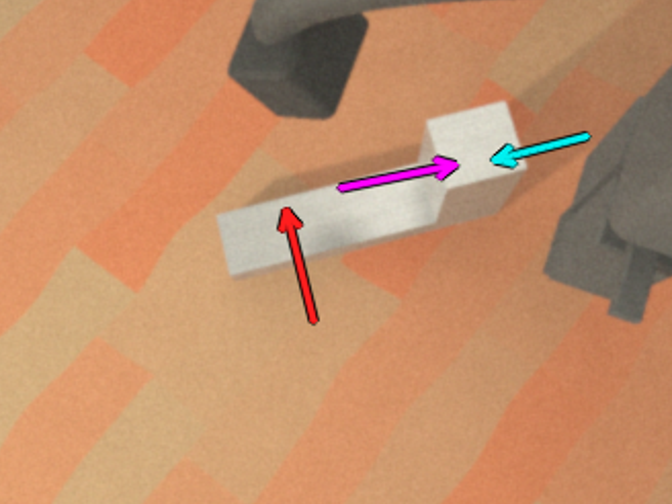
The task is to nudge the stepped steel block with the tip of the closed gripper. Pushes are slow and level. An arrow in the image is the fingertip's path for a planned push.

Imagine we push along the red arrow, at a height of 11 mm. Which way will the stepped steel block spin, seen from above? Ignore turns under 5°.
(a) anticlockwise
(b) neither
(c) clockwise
c
